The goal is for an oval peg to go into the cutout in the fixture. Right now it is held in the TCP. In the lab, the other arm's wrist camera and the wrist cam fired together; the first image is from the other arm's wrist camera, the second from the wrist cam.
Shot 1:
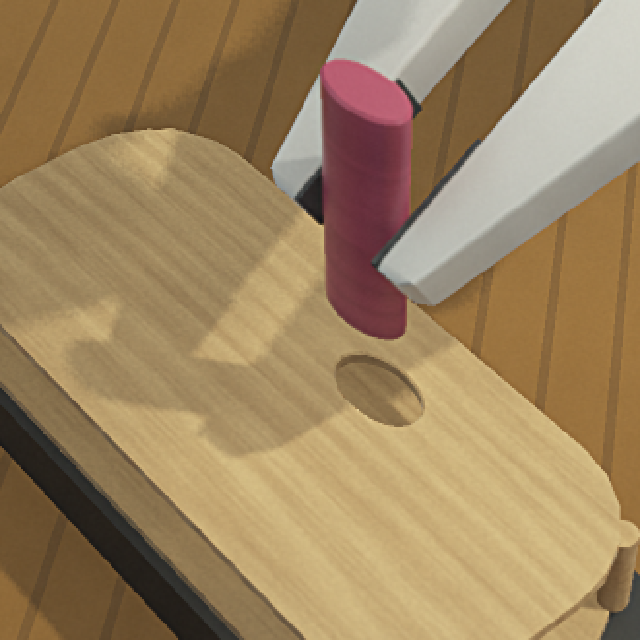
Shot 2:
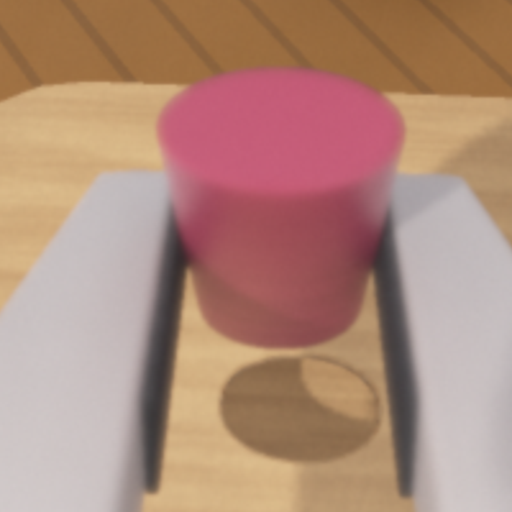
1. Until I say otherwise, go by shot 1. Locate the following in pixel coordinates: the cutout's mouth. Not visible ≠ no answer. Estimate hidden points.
[378, 388]
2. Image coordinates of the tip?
[365, 309]
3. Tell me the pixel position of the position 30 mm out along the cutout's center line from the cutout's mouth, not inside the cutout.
[374, 248]
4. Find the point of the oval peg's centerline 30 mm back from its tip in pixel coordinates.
[365, 149]
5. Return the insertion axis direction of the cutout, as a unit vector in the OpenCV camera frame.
[-0.04, 0.63, 0.77]
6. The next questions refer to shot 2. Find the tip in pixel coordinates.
[279, 303]
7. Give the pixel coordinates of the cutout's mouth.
[300, 405]
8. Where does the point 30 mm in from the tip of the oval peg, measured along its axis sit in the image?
[280, 184]
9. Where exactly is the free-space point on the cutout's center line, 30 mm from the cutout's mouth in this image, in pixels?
[312, 330]
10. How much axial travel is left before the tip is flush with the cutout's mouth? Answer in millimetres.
22.4 mm
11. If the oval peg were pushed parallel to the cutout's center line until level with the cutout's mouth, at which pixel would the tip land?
[276, 361]
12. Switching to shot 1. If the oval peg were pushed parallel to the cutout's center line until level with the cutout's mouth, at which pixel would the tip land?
[369, 411]
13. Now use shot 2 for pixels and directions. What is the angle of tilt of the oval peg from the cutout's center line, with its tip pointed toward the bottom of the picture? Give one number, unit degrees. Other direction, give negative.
-1
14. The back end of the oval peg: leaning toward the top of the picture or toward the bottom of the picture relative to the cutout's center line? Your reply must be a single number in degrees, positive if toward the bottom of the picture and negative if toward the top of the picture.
+1
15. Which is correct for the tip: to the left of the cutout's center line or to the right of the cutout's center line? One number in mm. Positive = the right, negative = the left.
-2.6
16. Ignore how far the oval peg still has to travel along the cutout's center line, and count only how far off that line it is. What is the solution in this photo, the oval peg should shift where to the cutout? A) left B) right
B
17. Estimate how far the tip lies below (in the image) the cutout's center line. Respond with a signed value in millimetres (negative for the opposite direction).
-4.2
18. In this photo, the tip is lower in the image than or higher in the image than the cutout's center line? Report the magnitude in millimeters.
higher, 4.2 mm
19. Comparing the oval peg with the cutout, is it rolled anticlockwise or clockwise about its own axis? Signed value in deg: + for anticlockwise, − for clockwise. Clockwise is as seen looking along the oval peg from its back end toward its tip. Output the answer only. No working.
+1
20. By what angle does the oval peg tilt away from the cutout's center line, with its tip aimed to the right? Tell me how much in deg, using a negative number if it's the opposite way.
+1
